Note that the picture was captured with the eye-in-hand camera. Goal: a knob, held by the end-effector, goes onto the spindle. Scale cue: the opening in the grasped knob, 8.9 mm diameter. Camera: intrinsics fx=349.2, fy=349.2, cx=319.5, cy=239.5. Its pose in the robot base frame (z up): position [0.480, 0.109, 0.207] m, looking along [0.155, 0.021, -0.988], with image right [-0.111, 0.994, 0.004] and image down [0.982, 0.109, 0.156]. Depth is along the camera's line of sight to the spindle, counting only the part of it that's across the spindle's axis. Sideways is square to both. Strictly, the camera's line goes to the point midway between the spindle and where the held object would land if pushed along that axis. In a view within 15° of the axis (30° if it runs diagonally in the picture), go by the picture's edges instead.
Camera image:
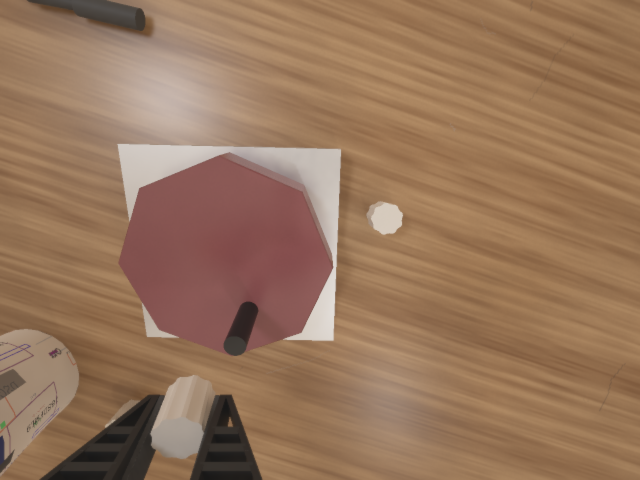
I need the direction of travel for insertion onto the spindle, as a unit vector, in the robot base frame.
[-0.16, -0.01, -0.99]

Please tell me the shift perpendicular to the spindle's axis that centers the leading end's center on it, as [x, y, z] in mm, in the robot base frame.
[-0.8, 7.5, 0.0]

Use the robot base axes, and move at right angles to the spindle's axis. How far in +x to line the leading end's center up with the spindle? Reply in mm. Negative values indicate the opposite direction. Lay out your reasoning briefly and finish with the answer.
Move right ≈ 6.9 mm, along [0.30, 0.95, -0.06]
Move away from the camera ≈ -3.1 mm, along [0.94, -0.31, -0.15]
x: 6.9 × 0.3 + -3.1 × 0.94 = -0.8 mm
So: -0.8

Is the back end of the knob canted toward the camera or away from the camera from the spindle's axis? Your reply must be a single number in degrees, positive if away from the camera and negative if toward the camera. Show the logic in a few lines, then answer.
If it were straight, the knob would be seen about 45° from end-on
It's seen about 42° from end-on
Its back end leans 45 - 42 = 3° toward the camera, so its leading end points away from the camera
So: -3

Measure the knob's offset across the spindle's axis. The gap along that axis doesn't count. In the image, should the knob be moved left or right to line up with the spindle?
Right

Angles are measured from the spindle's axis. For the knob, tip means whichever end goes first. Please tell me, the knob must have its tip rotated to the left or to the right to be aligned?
To the right.
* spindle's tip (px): x=234, y=346
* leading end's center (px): x=191, y=393
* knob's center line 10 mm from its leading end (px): x=184, y=419
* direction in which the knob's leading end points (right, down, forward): [-0.13, -0.31, 0.94]
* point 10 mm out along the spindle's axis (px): x=228, y=363
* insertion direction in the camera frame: [0.00, -0.31, 0.95]
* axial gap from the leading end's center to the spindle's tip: 24.3 mm
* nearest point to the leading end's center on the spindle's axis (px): x=216, y=393
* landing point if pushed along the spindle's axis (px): x=214, y=346
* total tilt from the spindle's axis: 7°
